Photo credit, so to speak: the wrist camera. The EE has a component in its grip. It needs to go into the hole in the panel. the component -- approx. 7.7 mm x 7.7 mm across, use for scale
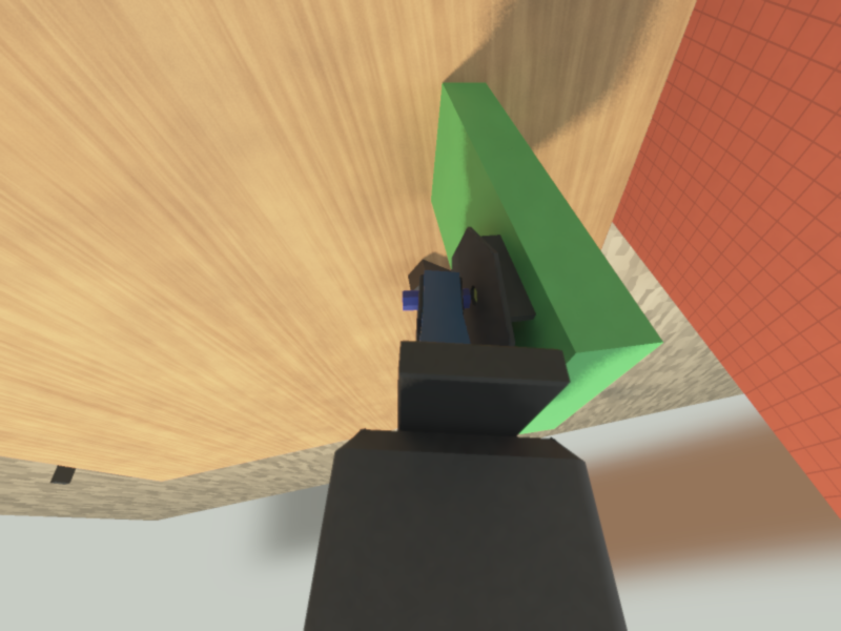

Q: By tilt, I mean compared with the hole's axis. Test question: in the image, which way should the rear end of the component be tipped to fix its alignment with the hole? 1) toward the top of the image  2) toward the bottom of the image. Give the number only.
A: 2
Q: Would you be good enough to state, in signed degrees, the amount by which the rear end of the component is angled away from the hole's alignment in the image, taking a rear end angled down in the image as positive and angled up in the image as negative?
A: -3°
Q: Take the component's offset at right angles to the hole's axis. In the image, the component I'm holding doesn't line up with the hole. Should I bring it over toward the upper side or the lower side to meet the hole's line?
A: upper
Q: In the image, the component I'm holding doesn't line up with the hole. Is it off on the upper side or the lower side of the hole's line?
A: lower
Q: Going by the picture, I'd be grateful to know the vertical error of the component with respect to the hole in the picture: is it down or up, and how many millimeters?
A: Down, 1 mm
